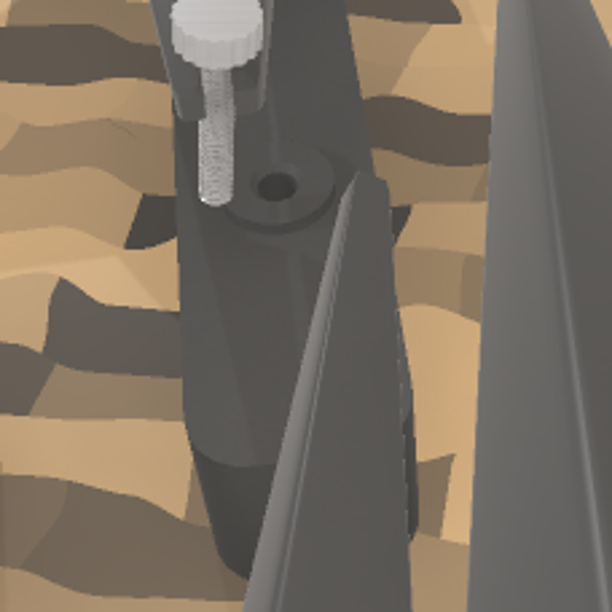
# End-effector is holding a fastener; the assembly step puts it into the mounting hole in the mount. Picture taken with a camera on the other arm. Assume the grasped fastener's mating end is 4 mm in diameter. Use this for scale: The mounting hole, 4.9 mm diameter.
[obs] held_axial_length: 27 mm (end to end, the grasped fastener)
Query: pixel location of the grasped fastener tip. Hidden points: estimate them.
(215, 194)

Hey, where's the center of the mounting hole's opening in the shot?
(276, 181)

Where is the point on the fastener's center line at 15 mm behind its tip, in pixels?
(216, 100)

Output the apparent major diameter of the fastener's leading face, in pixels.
33

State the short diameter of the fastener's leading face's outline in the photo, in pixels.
23

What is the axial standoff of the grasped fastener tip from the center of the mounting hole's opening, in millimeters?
3.9

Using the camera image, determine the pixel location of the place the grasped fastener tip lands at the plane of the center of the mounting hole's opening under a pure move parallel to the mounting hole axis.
(220, 217)

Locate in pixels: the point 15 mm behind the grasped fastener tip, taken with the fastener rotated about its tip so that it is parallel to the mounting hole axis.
(198, 101)

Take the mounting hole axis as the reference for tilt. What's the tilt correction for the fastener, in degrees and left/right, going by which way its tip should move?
8° right

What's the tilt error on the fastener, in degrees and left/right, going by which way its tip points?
8° left

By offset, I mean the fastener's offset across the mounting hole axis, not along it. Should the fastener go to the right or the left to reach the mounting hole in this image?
The right

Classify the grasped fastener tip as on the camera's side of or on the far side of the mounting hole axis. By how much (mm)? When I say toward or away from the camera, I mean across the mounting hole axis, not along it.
4.3 mm to the camera's side
